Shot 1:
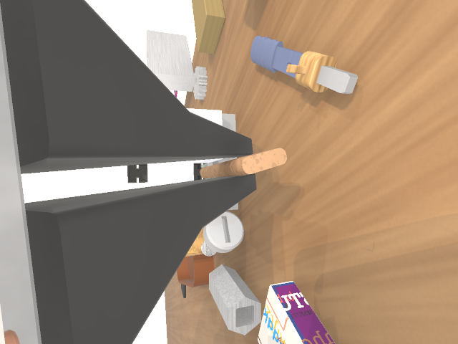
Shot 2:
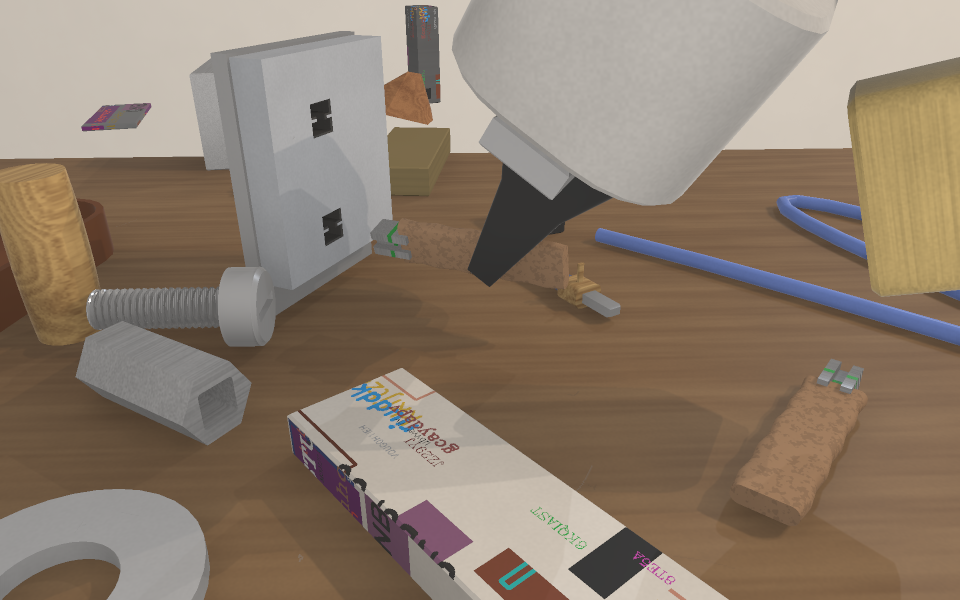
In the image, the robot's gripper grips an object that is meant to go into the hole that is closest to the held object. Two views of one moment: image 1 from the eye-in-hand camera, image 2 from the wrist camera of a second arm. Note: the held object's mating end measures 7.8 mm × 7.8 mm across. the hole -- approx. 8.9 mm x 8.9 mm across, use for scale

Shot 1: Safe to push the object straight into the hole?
No. Twist the object 14.3 degrees clockwise, as seen from its rear end. Then slide it straight in.

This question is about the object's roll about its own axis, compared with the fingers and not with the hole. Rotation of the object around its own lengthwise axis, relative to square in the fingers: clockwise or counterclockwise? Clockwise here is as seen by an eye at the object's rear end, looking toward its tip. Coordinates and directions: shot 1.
Counterclockwise
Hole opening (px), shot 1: [202, 171]
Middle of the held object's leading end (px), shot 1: [210, 170]
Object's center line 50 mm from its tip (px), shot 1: [250, 163]
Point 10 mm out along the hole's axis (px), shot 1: [206, 171]
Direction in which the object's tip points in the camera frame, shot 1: [-0.31, 0.04, 0.95]
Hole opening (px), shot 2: [333, 226]
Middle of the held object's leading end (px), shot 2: [378, 236]
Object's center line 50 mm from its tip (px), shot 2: [530, 261]
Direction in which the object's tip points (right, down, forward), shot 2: [-0.91, -0.18, 0.37]
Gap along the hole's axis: 16.8 mm
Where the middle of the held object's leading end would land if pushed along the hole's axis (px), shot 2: [333, 228]
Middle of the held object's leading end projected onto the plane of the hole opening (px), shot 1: [203, 171]
